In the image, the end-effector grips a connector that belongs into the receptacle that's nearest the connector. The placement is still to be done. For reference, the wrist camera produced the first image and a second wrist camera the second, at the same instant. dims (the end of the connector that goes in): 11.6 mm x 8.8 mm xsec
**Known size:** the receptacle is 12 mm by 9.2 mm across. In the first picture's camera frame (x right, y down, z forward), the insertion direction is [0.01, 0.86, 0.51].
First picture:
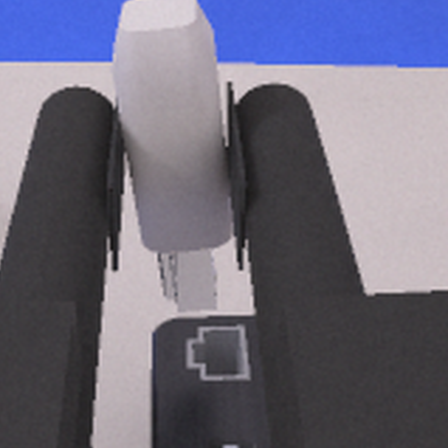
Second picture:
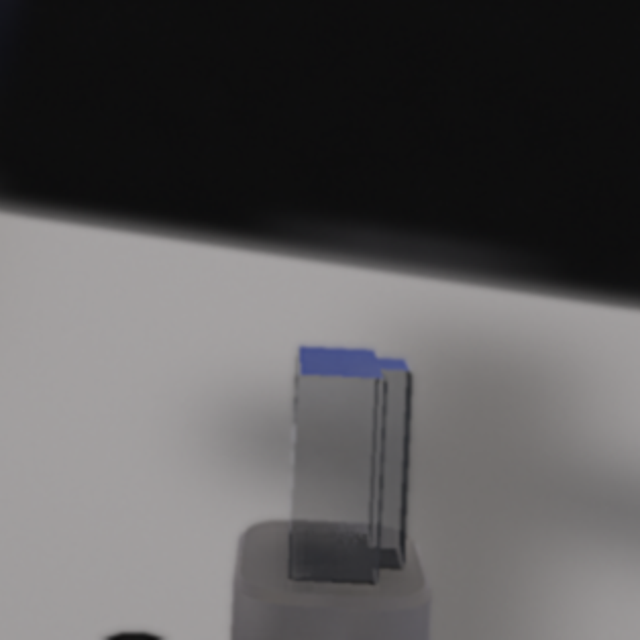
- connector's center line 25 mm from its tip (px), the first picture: (180, 169)
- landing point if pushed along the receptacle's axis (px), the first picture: (196, 353)

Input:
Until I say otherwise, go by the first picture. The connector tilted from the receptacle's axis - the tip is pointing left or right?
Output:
right

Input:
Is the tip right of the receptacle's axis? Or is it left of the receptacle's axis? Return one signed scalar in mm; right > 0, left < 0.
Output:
-4.9

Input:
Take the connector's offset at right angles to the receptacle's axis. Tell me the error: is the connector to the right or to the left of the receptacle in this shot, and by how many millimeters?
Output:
To the left, 4.9 millimeters
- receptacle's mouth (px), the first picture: (223, 352)
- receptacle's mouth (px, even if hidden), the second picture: (307, 149)
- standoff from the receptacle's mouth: 15.9 mm
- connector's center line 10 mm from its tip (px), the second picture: (333, 490)
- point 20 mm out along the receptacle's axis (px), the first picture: (225, 269)
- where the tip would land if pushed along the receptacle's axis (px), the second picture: (369, 158)
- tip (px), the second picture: (339, 361)

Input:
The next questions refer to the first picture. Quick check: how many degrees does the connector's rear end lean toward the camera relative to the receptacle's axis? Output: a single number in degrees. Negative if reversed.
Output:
1
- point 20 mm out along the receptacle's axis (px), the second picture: (269, 404)
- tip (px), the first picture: (196, 289)
